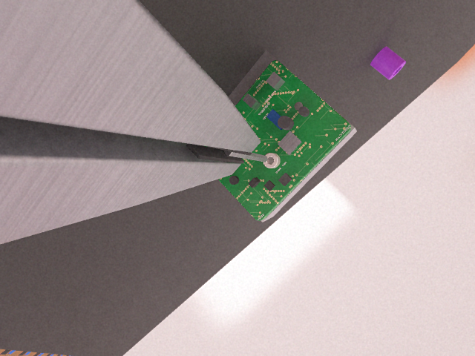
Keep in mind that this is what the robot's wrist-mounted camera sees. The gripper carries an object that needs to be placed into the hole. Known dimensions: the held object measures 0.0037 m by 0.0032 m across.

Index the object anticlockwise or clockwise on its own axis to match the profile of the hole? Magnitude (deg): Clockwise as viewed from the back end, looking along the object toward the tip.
Hard to tell from this view: somewhere between 22 deg clockwise and 15 deg anticlockwise. I'd look again from closer, or from another side.
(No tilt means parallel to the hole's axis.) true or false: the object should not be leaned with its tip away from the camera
true
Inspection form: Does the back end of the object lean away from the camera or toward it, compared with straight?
The back end leans 2° toward the camera.
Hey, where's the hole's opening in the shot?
(270, 160)
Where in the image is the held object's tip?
(264, 158)
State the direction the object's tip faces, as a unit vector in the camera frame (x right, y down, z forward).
[0.35, 0.00, 0.94]
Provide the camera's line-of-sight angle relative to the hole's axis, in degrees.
17
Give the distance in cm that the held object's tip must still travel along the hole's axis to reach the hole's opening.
0.8 cm
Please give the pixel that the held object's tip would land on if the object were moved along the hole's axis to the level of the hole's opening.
(268, 159)
